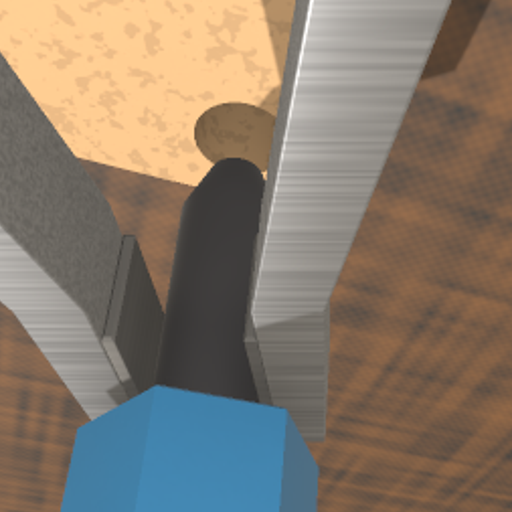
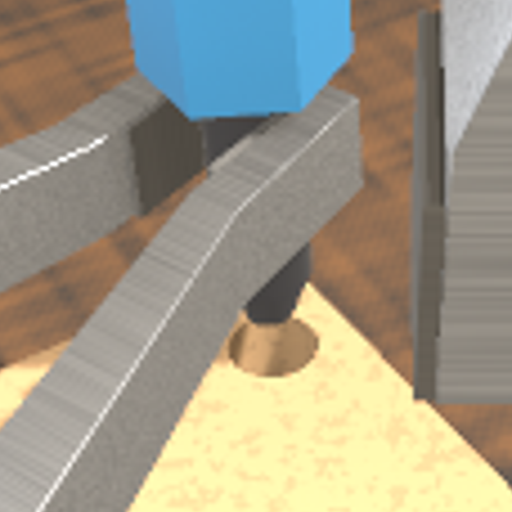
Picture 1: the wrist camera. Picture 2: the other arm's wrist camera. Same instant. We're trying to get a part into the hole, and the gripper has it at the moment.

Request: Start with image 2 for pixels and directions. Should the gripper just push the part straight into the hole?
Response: Yes. It's lined up and straight, so slide it straight in.
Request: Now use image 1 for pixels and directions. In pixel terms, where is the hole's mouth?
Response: (241, 139)
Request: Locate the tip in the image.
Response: (237, 176)
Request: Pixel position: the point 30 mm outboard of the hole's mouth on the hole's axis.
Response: (220, 304)
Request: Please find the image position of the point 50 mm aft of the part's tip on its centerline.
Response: (196, 497)
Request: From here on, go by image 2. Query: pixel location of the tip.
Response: (269, 309)
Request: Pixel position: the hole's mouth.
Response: (273, 345)
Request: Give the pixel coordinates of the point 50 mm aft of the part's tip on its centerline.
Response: (240, 18)
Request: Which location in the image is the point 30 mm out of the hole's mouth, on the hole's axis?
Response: (257, 188)
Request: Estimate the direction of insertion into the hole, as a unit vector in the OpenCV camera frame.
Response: [0.04, 0.73, 0.68]
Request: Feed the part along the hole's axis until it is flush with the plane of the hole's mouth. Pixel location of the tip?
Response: (273, 345)
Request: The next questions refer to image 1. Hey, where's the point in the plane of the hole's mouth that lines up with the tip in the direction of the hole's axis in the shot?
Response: (241, 140)
